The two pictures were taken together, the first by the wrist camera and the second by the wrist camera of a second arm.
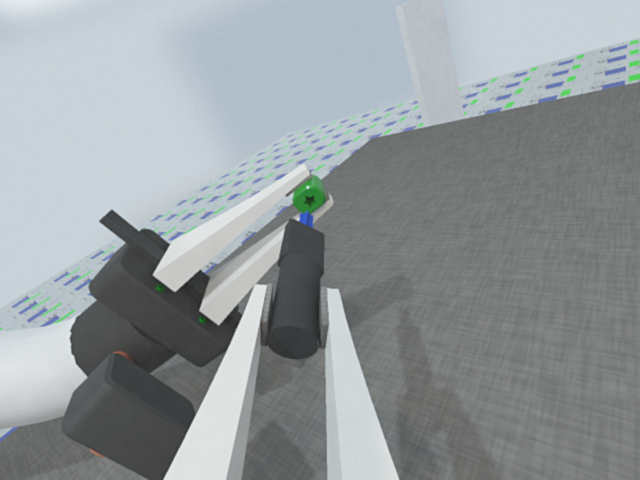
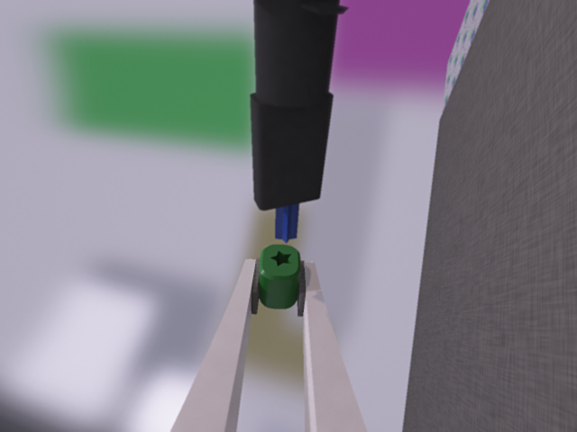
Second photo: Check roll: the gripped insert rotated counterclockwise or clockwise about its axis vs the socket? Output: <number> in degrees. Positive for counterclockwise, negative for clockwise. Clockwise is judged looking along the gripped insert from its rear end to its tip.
23

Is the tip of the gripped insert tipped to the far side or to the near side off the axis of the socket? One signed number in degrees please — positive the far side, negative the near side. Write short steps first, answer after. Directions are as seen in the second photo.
If it were straight, the gripped insert would be seen about 49° from end-on
It's seen about 47° from end-on
Its rear end leans 49 - 47 = 2° to the near side, so its tip points to the far side
=> 2

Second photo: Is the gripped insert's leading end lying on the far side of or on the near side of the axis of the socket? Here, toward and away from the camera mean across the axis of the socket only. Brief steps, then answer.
The second photo: tip at [285, 236], socket at [281, 258]
The first photo: tip at [306, 216], socket at [310, 201]
Let g be the gap along the axis, d the offset away from the second photo's camera, and s the offset to the right in the second photo
s ≈ 0.9 mm
In the second photo it looks 7.6 mm out along the axis: 0.7 g + 0.71 d = 7.6
In the first photo it looks 8.3 mm out along the axis: 0.43 g - 0.57 d + 0.7 s = 8.3
Solving: g = 13.9 mm, d = -3.0 mm
=> near side
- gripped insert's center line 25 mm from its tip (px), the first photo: [303, 240]
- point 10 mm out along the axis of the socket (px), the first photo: [309, 208]
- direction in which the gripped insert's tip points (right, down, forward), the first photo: [0.02, -0.54, 0.84]
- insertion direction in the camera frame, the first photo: [-0.02, -0.53, 0.85]
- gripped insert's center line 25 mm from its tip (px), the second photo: [288, 173]
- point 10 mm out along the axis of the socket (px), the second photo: [282, 238]
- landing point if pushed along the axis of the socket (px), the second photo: [283, 264]
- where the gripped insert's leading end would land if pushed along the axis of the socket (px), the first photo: [307, 205]
